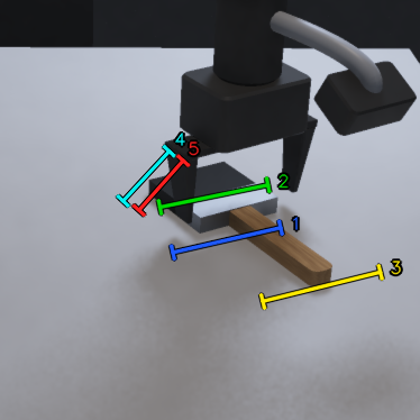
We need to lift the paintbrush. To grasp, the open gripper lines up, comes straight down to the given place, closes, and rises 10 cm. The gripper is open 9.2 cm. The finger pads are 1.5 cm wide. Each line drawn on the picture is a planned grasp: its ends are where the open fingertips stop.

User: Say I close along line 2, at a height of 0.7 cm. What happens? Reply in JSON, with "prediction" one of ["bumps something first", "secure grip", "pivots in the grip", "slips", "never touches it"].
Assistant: {"prediction": "secure grip"}
